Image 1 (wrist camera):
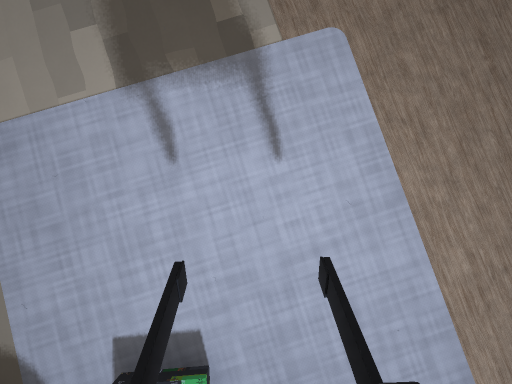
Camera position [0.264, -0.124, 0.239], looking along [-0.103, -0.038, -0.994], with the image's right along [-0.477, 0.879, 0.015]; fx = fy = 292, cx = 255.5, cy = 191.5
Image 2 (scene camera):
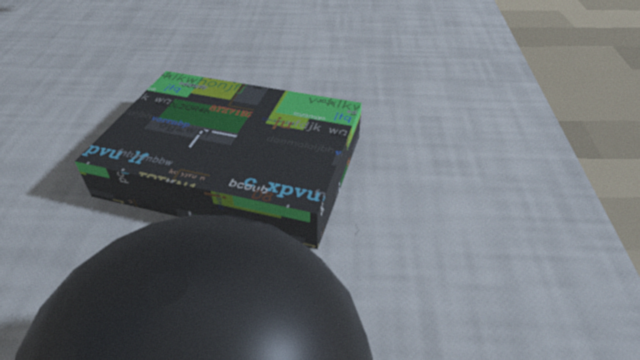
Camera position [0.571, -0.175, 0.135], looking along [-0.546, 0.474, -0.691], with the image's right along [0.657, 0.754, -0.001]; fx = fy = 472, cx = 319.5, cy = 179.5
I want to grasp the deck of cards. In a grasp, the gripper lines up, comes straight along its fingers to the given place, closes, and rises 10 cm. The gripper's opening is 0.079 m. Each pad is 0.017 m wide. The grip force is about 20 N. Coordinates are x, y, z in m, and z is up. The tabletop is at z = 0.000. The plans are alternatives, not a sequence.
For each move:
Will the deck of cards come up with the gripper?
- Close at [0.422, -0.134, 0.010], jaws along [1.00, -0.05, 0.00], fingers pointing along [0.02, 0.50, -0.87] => No.
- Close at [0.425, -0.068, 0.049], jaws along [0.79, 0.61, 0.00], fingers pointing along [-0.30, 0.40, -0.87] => No.
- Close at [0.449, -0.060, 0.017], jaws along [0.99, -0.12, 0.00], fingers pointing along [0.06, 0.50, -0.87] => No.
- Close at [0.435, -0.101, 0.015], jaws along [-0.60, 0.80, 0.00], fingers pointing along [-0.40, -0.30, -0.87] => Yes.
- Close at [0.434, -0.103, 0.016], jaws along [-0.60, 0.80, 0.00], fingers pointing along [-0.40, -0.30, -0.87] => Yes.
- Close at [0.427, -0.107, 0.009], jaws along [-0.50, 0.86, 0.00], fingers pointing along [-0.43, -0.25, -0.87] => Yes.
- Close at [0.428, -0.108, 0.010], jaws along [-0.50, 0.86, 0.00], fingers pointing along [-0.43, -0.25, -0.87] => Yes.
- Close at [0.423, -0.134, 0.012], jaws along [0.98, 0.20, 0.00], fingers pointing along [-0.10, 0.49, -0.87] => No.
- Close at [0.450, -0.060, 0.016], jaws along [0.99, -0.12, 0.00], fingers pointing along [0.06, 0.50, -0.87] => No.
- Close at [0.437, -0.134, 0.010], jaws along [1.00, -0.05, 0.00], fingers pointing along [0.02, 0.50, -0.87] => No.
